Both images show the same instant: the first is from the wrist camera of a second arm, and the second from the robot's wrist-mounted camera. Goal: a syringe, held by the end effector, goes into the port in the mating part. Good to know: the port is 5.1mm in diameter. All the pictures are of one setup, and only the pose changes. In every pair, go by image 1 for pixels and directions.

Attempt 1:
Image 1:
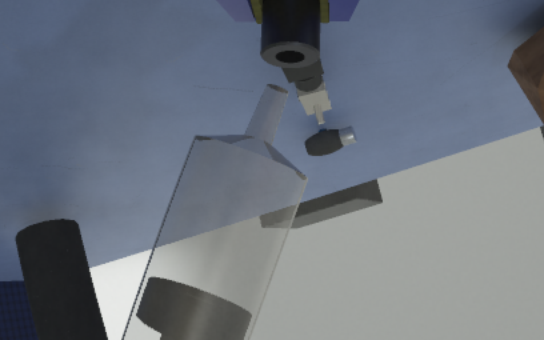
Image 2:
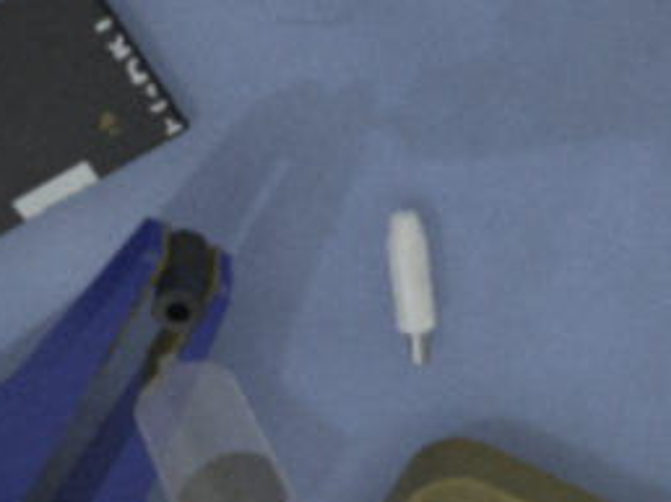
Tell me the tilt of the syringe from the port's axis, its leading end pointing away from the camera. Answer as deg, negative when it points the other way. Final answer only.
-9
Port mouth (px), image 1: (290, 57)
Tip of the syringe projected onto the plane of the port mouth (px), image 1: (279, 42)

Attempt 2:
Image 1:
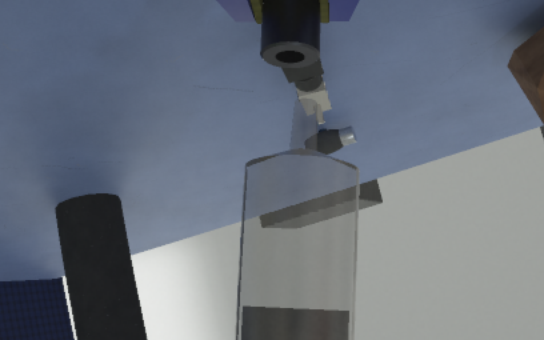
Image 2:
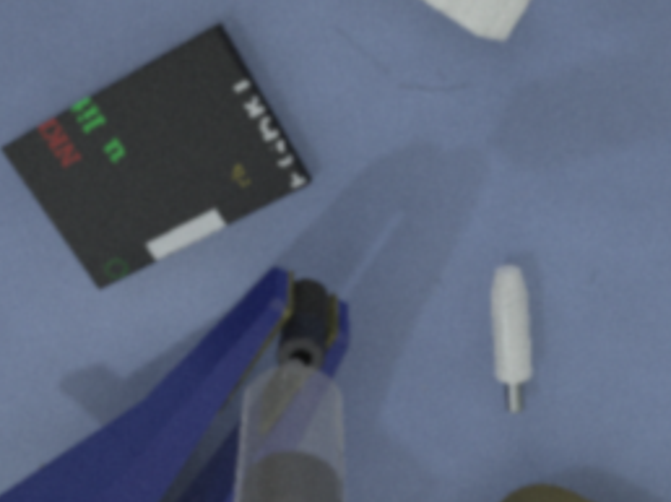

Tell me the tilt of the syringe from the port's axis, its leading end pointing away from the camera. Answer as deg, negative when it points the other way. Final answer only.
-2
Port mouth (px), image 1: (290, 57)
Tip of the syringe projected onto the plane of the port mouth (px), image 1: (306, 63)

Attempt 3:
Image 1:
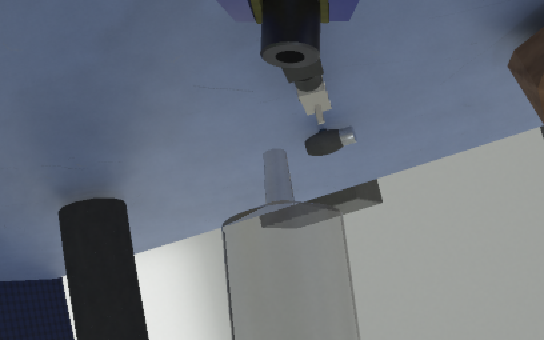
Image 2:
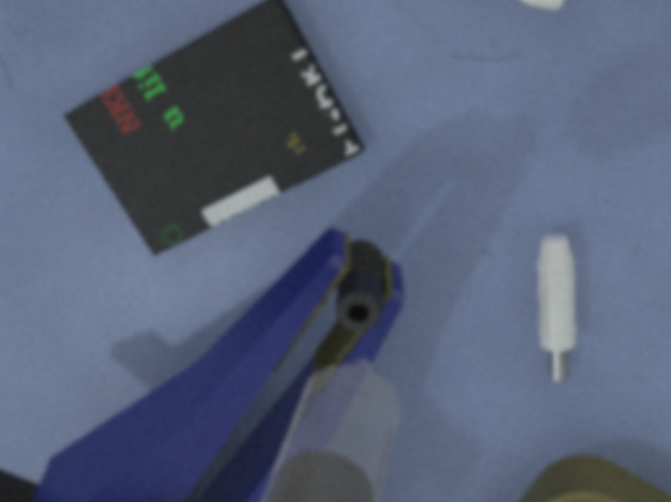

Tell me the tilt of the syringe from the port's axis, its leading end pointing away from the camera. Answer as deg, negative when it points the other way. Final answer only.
7
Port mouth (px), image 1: (290, 57)
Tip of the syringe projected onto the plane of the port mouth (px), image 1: (277, 56)

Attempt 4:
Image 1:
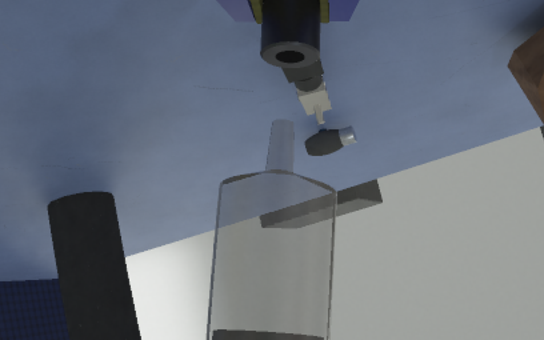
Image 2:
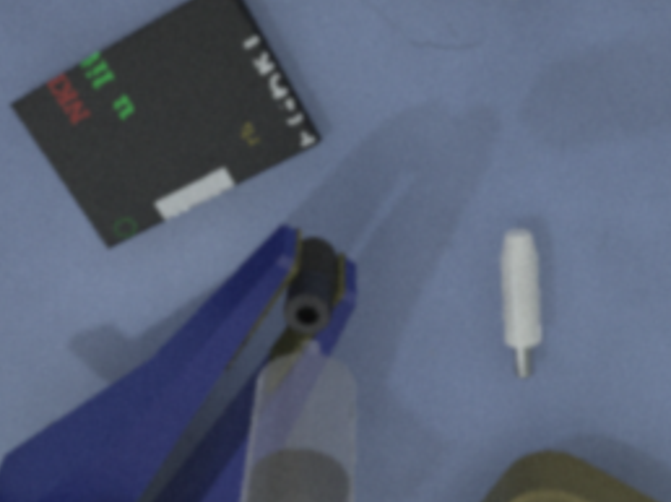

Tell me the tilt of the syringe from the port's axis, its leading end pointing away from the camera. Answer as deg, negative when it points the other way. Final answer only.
3
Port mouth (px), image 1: (290, 57)
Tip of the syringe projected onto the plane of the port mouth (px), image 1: (285, 60)

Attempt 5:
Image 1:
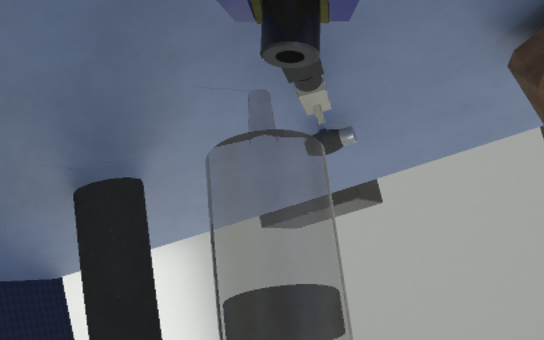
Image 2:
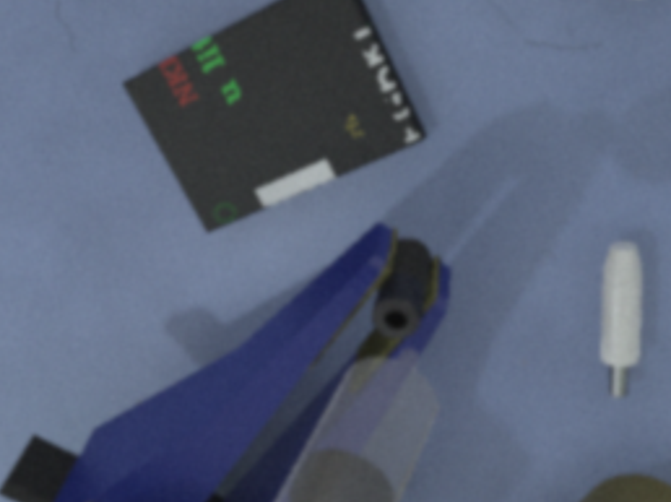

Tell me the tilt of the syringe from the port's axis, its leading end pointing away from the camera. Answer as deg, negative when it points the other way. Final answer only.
10
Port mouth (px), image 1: (290, 57)
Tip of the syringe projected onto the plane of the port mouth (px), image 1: (260, 56)

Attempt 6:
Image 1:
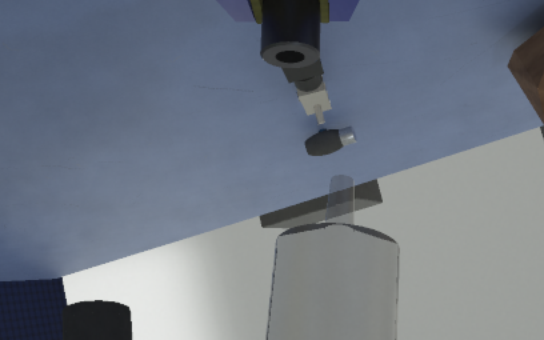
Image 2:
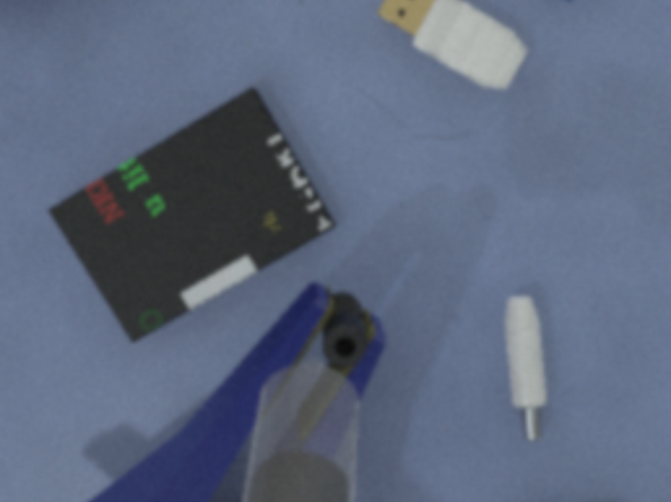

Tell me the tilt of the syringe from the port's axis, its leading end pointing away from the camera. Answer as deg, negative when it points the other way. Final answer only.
14
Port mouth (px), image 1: (290, 57)
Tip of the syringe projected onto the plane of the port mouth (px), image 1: (341, 58)
